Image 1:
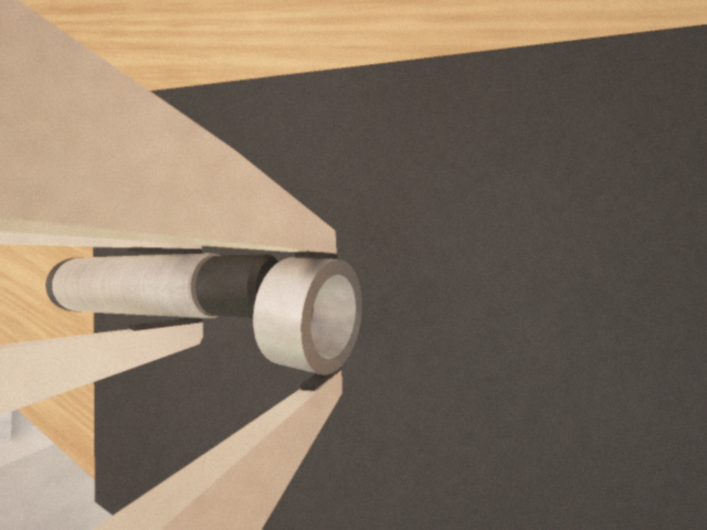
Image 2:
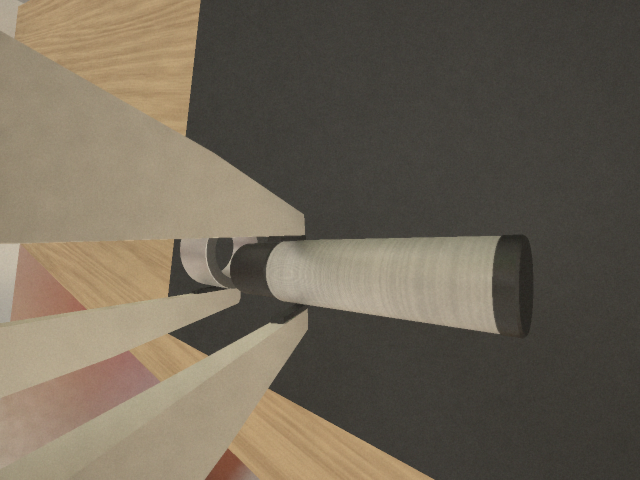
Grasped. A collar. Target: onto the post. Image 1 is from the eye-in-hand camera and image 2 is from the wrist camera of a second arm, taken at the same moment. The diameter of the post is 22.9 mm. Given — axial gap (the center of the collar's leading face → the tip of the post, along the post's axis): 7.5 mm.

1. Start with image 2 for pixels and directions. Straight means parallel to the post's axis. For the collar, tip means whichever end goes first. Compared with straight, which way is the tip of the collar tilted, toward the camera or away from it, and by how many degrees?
Away from the camera, 7.7°
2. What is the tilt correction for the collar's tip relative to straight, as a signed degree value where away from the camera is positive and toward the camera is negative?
-7.7°
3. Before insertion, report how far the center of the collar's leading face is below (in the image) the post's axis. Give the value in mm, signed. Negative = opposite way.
-8
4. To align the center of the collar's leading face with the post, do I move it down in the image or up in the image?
down
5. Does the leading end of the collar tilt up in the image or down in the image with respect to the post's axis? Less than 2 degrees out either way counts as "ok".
down
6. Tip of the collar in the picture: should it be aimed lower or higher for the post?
higher
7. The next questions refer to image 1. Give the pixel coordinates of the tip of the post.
[272, 286]
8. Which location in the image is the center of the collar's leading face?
[291, 310]
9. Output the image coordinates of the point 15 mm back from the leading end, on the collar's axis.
[327, 315]
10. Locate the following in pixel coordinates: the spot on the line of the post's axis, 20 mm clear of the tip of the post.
[322, 286]
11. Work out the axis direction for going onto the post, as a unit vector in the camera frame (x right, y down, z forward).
[-0.93, 0.01, 0.37]
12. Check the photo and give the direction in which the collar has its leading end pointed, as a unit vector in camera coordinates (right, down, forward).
[-0.87, -0.06, 0.48]
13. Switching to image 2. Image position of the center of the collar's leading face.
[238, 250]
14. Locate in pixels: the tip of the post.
[248, 268]
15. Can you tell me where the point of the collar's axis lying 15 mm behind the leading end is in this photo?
[217, 248]
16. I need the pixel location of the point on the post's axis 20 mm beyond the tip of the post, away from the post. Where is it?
[223, 266]
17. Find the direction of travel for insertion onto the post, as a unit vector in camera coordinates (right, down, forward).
[0.77, -0.01, -0.64]
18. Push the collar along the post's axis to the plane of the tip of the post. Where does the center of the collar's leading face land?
[248, 250]
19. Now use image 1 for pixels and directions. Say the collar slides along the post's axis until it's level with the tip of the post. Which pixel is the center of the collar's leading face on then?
[273, 309]
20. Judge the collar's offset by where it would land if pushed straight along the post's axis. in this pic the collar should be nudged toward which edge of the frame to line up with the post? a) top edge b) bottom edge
a
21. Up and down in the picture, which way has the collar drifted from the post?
Down
